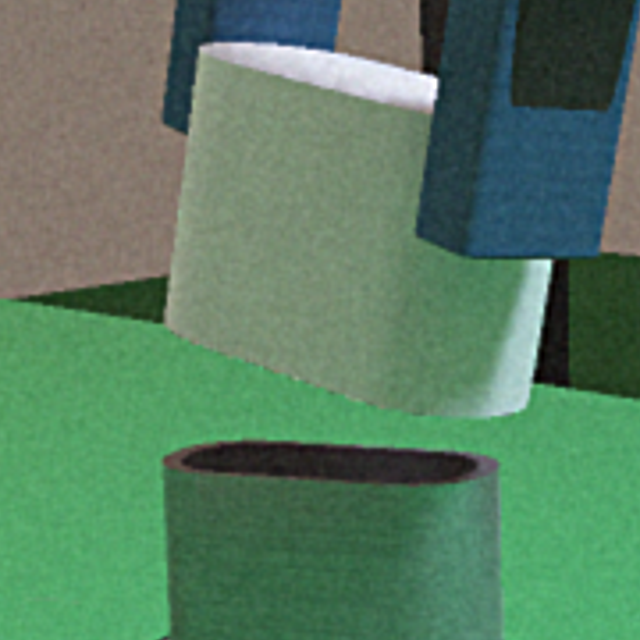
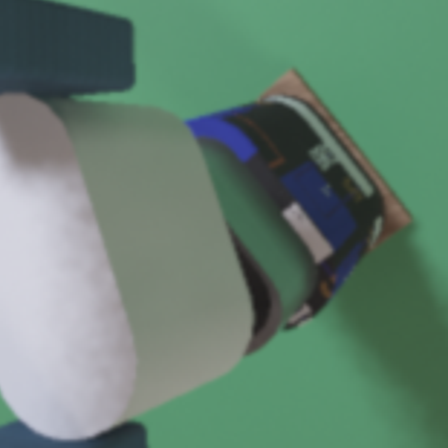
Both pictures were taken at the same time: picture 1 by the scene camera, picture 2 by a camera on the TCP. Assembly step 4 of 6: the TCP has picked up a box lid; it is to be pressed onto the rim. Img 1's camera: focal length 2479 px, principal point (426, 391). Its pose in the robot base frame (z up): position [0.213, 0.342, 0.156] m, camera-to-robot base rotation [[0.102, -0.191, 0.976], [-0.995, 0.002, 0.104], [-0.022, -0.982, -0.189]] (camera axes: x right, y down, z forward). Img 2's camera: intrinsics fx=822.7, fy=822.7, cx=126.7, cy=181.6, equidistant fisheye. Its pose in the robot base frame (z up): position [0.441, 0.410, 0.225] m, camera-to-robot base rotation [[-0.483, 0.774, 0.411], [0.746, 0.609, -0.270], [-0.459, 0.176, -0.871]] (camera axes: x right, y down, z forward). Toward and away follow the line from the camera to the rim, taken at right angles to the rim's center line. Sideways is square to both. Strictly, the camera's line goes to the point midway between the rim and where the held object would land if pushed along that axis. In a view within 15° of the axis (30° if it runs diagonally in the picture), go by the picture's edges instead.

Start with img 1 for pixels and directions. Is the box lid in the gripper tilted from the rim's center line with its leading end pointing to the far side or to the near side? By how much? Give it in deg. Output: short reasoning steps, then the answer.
If it were straight, the box lid would be seen about 80° from end-on
It's seen about 76° from end-on
Its tail end leans 80 - 76 = 4° to the near side, so its leading end points to the far side
So: 4 deg to the far side

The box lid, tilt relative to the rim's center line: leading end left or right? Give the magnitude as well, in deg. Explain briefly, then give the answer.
Leading end at (342, 361)
30 mm back along its center line: (379, 115)
If it were straight, that would be at (335, 110)
The difference has a component of 43.4 px right
At about 8.53 px/mm, that's 43.4 / 8.53 = 5.1 mm
Its tail end leans asin(5.1 / 30) = 10° that way, so its leading end points left
So: 10 deg left

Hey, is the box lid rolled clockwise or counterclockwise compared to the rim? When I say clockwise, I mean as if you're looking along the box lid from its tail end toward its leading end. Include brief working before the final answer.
Across its leading end, its midline runs from (194, 311) to (504, 416)
Matched to the rim, that would run from (163, 318) to (530, 407)
So it's rolled about 16° clockwise
So: clockwise

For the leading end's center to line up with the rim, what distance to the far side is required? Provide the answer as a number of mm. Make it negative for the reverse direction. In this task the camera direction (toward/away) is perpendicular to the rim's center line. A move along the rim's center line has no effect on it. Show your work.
Img 1: leading end at (342, 361), rim at (328, 461)
Img 2: leading end at (162, 245), rim at (191, 256)
Let g be the gap along the axis, d the offset away from img 1's camera, and s the offset to the right in img 1
s ≈ 2.1 mm
In img 1 it looks 12.0 mm out along the axis: 0.98 g + 0.22 d = 12.0
In img 2 it looks 2.9 mm out along the axis: 0.47 g + 0.78 d + 0.41 s = 2.9
Solving: g = 13.5 mm, d = -5.5 mm
So: 5.5

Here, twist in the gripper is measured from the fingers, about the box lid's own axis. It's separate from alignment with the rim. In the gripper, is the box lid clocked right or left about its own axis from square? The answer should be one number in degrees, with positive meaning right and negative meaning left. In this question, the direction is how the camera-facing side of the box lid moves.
19

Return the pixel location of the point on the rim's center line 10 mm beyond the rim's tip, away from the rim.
(326, 382)

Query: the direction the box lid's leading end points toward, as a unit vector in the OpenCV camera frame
[-0.15, 0.96, 0.25]

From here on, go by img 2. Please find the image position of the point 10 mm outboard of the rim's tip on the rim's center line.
(168, 271)

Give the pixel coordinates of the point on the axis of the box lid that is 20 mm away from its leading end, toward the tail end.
(91, 257)

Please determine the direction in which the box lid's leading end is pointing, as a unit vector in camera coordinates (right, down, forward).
[0.56, -0.03, 0.83]

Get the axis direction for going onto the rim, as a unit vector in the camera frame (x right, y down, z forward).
[0.46, -0.18, 0.87]

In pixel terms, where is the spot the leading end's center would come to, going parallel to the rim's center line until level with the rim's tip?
(193, 227)

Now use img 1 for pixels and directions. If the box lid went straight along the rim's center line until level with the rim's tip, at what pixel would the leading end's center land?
(345, 470)

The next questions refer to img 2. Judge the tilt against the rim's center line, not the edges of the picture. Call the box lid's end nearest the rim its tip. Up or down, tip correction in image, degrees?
Up 11°

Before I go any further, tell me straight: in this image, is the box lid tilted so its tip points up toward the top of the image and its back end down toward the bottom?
No
